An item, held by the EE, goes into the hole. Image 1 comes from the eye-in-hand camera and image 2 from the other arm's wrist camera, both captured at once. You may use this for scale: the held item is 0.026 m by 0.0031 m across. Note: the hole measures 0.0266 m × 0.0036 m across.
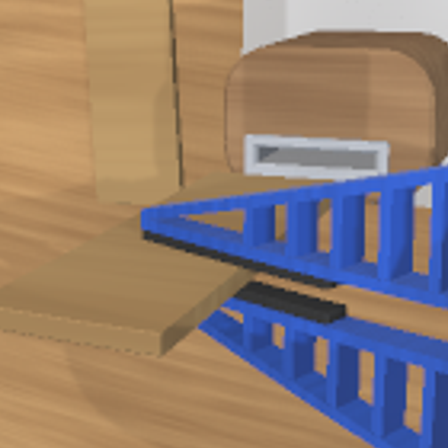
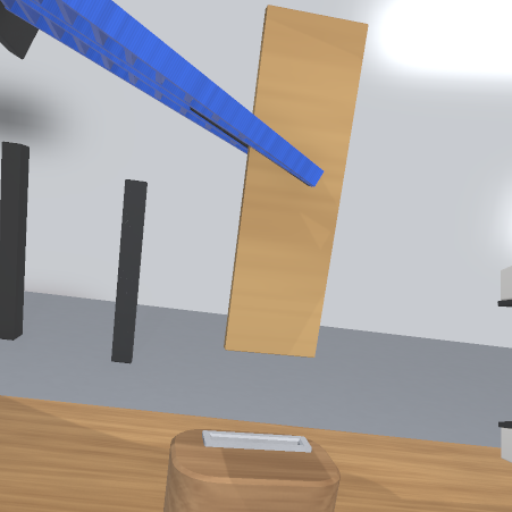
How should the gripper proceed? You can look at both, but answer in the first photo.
It's lined up and straight, so guide it straight in.
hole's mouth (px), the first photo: (314, 159)
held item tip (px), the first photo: (278, 183)
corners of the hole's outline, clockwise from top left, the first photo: (255, 147), (375, 154), (375, 170), (255, 163)
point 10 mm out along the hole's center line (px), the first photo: (301, 168)
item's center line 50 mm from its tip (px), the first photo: (178, 252)
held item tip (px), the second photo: (269, 352)
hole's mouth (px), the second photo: (256, 439)
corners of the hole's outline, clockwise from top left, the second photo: (211, 434), (298, 439), (301, 444), (213, 439)
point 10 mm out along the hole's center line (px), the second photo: (261, 407)
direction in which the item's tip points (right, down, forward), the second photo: [-0.12, 0.97, 0.23]
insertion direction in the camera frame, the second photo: [-0.12, 0.96, 0.23]
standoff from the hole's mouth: 26.6 mm
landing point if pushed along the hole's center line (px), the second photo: (256, 439)
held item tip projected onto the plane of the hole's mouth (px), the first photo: (315, 158)
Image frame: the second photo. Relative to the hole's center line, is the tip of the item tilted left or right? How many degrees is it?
0°
